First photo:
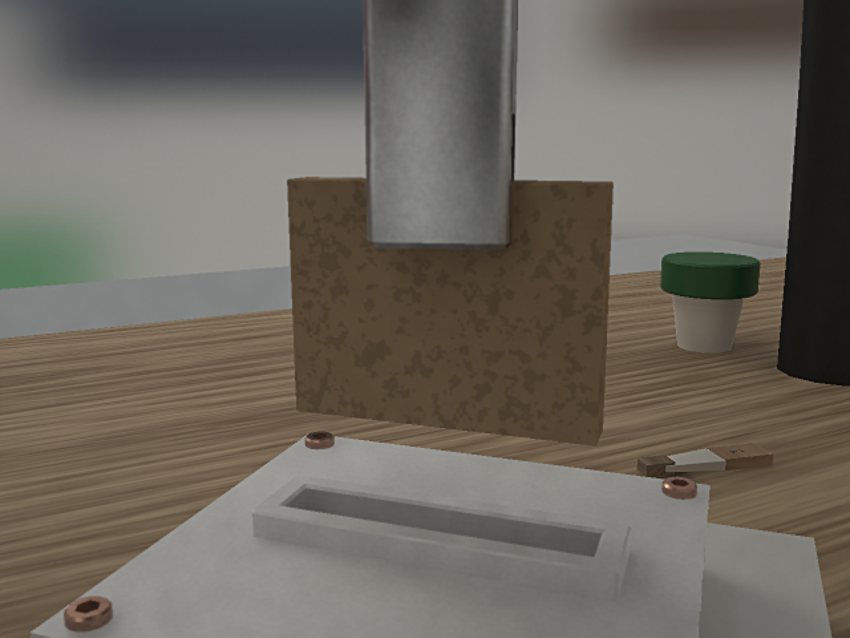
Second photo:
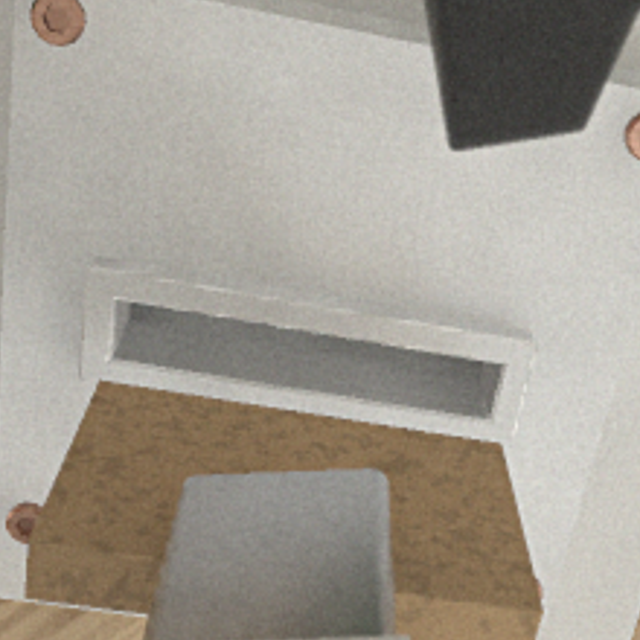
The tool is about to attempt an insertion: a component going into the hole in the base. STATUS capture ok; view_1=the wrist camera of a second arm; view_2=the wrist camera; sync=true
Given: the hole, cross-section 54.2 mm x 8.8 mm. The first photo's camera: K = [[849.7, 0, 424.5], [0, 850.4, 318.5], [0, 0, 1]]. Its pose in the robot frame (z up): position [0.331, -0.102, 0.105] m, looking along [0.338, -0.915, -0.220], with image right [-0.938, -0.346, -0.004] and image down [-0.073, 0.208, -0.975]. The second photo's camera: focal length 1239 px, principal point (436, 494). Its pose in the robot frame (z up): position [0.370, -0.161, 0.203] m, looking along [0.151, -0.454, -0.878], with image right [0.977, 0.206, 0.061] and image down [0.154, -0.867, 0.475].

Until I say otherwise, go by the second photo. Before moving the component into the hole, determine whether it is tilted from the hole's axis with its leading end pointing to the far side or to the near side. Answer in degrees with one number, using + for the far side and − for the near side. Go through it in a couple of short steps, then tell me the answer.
If it were straight, the component would be seen about 26° from end-on
It's seen about 26° from end-on
Its rear end leans 26 - 26 = 0°
Answer: 0
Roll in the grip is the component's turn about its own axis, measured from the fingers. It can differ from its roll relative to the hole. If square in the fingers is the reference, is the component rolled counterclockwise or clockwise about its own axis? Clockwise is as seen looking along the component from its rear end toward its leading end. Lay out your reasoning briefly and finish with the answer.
Across its leading end, its midline runs from (97, 403) to (495, 465)
Square in the fingers, that would run from (99, 443) to (500, 427)
So it's rolled about 12° clockwise
Answer: Clockwise
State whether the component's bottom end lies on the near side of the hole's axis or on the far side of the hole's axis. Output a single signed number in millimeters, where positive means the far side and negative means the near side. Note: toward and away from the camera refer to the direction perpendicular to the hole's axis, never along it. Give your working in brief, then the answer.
The second photo: leading end at (301, 435), hole at (309, 363)
The first photo: leading end at (443, 421), hole at (436, 517)
Let g be the gap along the axis, d the offset away from the second photo's camera, and s the offset to the right in the second photo
s ≈ -0.2 mm
In the second photo it looks 9.5 mm out along the axis: 0.38 g + 0.92 d = 9.5
In the first photo it looks 15.8 mm out along the axis: 0.9 g + 0.42 d + 0.11 s = 15.8
Solving: g = 15.8 mm, d = 3.8 mm
Answer: 3.8
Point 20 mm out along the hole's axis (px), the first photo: (436, 404)
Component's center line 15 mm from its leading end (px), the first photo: (443, 335)
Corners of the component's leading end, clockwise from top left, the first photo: (296, 411), (314, 399), (602, 432), (596, 446)
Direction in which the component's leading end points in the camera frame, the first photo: [0.01, 0.98, 0.22]
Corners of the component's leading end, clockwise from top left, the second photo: (99, 379), (501, 442), (490, 487), (95, 427)
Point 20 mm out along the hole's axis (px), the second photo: (304, 423)
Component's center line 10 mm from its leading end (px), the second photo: (299, 470)
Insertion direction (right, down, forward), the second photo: [-0.06, -0.47, 0.88]
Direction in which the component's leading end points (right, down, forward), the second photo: [-0.06, -0.48, 0.88]
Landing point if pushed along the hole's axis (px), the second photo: (305, 387)
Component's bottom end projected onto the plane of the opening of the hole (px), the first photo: (443, 508)
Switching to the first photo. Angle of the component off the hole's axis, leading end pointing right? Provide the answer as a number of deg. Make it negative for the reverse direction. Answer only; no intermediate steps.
0
